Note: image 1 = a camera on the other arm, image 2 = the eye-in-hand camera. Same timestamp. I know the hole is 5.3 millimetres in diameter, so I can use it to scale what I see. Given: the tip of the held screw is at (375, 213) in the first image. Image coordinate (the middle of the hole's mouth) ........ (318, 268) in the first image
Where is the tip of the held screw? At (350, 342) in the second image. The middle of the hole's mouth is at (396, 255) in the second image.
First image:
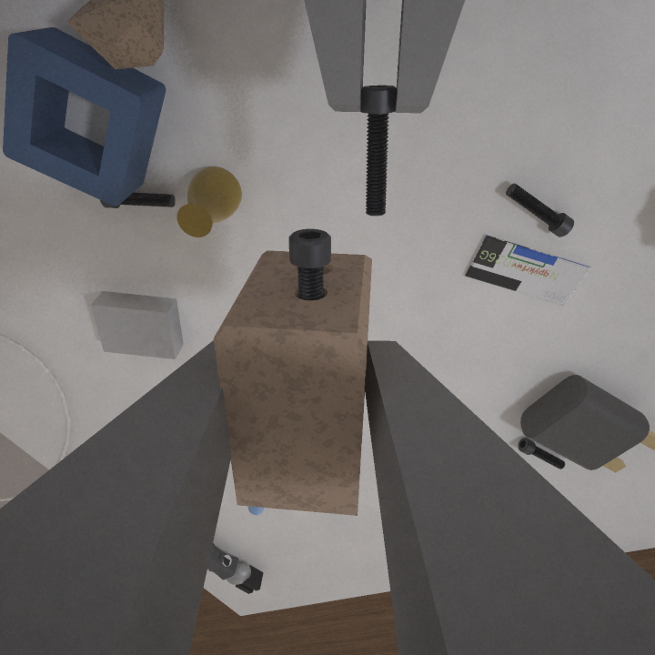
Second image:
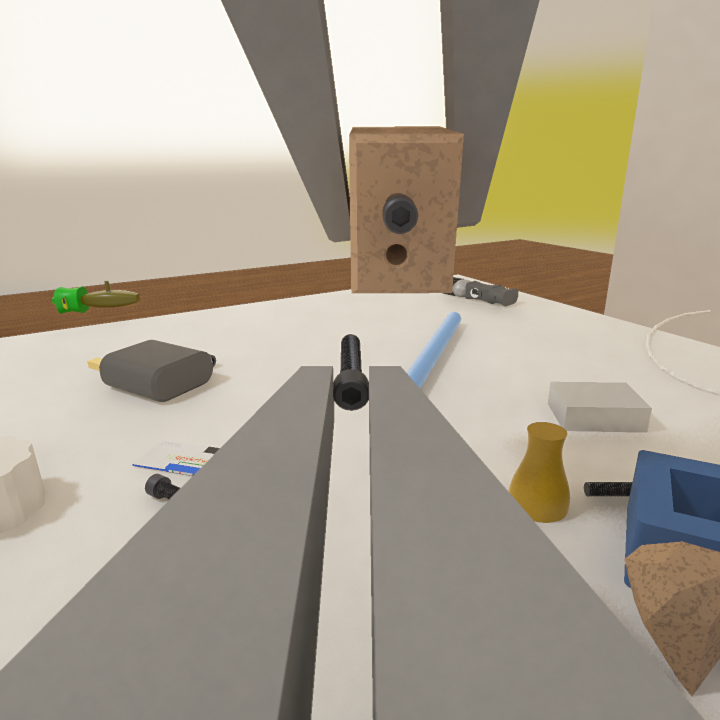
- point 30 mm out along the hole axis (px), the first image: (316, 116)
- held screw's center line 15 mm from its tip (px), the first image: (377, 148)
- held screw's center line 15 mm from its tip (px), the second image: (351, 369)
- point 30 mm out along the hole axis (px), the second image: (404, 295)
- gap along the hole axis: 5.9 mm
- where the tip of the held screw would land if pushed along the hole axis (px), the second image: (351, 333)
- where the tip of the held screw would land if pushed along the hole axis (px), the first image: (374, 236)

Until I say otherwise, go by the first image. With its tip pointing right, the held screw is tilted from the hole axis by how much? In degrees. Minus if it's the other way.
2

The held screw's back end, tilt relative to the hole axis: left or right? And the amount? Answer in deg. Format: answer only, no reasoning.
left, 2 degrees

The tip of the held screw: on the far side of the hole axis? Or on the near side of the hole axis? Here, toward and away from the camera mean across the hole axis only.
far side
